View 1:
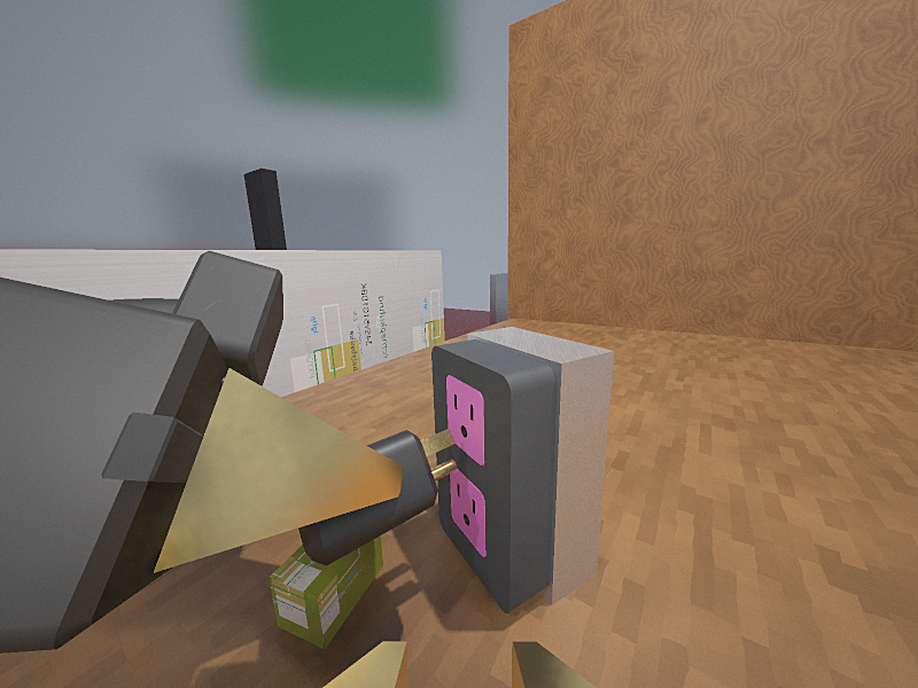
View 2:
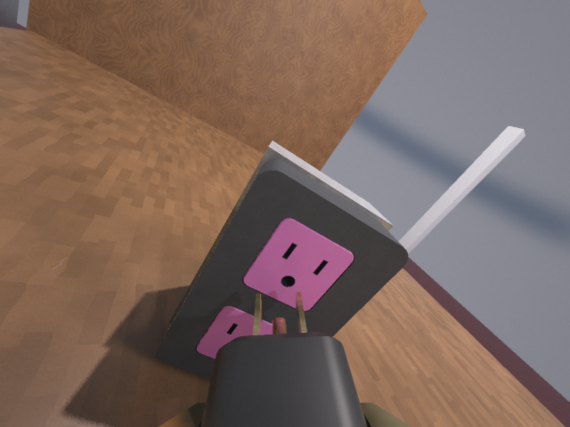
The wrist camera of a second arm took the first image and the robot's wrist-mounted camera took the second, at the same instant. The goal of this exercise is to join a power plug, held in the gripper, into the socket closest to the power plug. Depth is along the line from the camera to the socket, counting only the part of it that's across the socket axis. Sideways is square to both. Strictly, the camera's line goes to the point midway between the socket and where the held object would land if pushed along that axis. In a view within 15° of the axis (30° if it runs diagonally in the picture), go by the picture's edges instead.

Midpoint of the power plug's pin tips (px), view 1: (449, 450)
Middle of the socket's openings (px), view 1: (463, 418)
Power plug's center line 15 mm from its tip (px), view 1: (417, 465)
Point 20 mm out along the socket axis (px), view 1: (419, 431)
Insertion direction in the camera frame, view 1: [0.86, -0.14, 0.49]
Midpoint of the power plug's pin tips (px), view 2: (278, 309)
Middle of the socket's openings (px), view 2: (297, 270)
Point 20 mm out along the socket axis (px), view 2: (301, 318)
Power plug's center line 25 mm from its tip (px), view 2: (282, 401)
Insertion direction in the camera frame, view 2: [0.00, -0.39, 0.92]
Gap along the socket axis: 7.5 mm
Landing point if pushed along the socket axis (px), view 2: (279, 293)
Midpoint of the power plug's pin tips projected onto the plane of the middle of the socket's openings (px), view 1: (464, 445)

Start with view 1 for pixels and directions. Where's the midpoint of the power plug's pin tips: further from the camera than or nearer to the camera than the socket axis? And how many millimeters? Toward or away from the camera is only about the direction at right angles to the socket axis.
Further, 6.4 mm

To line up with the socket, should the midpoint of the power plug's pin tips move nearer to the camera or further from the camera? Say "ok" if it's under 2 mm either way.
Nearer

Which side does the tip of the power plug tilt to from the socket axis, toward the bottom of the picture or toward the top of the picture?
Up

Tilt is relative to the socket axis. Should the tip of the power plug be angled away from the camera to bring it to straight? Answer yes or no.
no

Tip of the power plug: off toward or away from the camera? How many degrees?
Away, 3°

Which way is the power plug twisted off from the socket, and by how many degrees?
Counterclockwise, 32°

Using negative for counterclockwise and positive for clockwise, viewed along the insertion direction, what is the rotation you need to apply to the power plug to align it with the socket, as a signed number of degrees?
+32°

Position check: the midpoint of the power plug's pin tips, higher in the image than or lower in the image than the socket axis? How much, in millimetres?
Lower, 10.3 mm

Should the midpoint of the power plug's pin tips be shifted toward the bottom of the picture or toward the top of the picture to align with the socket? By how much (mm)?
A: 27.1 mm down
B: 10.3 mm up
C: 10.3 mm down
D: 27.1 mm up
B

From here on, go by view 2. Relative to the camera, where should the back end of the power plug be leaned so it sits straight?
Toward the camera

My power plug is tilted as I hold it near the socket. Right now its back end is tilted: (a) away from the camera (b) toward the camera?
a

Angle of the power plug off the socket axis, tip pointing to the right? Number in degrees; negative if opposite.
-3

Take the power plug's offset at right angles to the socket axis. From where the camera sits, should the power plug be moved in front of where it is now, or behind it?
in front

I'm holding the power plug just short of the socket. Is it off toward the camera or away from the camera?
It's off away from the camera.
